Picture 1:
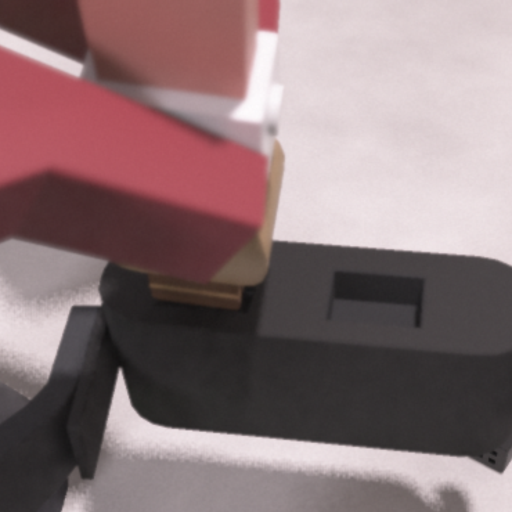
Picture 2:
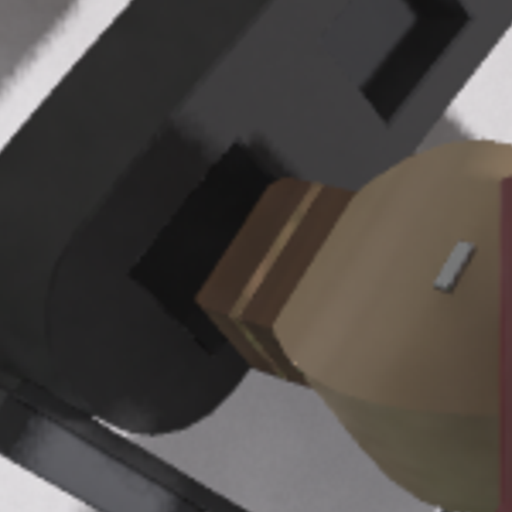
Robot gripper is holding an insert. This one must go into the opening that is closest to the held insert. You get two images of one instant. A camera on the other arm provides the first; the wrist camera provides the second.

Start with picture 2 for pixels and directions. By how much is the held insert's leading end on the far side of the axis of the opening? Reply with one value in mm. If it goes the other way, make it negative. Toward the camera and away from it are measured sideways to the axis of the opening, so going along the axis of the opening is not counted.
1.5

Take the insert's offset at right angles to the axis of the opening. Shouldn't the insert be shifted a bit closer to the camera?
Yes

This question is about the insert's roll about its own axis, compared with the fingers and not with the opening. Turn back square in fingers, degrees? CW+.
-5°

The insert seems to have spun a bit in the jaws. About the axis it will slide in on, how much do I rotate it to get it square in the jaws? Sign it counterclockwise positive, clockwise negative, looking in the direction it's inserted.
5°

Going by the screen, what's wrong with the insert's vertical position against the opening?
It's low

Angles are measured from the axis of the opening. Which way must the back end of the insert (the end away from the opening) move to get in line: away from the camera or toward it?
Toward it

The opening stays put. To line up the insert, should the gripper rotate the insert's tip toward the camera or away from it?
Rotate the tip 16° away from the camera.

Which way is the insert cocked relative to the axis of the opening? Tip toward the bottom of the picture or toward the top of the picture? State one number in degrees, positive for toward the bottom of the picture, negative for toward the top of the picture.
-1

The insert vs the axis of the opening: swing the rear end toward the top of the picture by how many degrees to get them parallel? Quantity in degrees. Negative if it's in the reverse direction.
1
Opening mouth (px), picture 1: [209, 283]
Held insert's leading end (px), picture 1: [202, 280]
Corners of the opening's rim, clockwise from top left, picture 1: [172, 256], [259, 263], [247, 311], [156, 304]
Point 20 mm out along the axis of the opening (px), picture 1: [191, 168]
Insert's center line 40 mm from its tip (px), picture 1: [179, 72]
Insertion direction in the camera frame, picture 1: [0.01, 0.67, 0.75]
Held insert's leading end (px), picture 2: [256, 270]
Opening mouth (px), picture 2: [224, 247]
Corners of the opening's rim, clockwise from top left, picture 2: [237, 140], [310, 223], [213, 353], [131, 273]
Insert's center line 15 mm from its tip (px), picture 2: [424, 316]
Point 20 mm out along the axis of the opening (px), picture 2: [399, 286]
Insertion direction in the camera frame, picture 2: [-0.65, -0.24, 0.72]
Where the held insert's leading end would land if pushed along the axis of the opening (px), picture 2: [238, 266]
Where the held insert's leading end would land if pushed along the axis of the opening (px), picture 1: [204, 292]

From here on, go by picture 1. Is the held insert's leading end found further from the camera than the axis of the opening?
No

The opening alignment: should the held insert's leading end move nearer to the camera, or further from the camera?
Further
